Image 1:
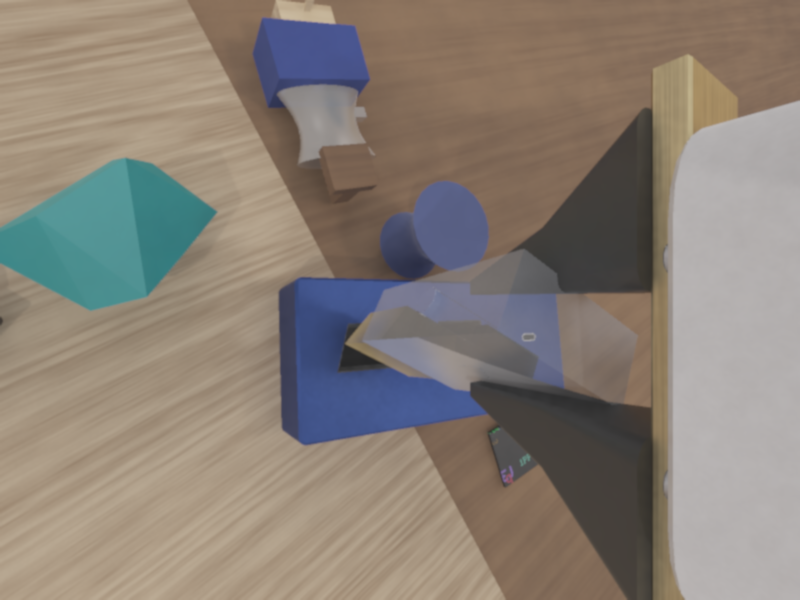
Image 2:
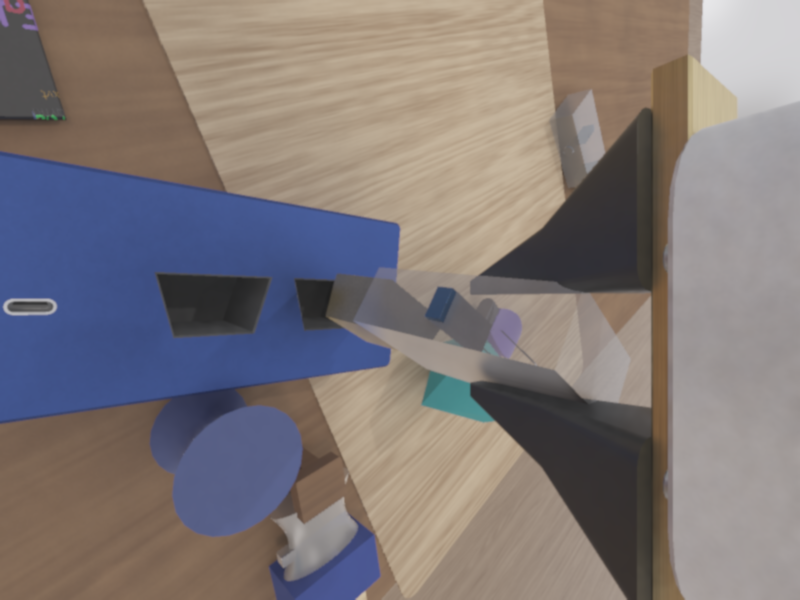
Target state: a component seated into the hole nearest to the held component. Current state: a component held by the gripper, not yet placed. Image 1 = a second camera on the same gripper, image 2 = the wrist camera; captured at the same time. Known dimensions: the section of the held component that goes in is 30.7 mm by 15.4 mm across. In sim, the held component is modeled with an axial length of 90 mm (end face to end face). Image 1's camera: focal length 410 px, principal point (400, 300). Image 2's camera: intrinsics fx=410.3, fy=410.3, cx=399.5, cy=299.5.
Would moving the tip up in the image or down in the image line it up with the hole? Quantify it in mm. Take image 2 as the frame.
1 mm up
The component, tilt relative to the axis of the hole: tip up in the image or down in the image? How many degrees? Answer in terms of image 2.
0.0°
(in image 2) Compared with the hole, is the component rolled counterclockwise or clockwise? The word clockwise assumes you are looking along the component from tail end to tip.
clockwise
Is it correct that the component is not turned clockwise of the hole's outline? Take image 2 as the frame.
No
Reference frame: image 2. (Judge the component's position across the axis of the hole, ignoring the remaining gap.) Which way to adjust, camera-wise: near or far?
Near.
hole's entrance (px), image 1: (376, 345)
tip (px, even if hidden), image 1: (383, 342)
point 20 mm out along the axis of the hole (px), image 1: (399, 345)
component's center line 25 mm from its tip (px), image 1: (415, 341)
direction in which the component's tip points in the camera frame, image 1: [-0.48, 0.11, 0.87]
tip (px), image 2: (354, 311)
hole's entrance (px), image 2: (333, 304)
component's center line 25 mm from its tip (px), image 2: (398, 320)
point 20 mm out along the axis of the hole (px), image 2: (365, 311)
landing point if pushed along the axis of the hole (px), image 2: (337, 307)
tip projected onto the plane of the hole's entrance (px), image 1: (372, 343)
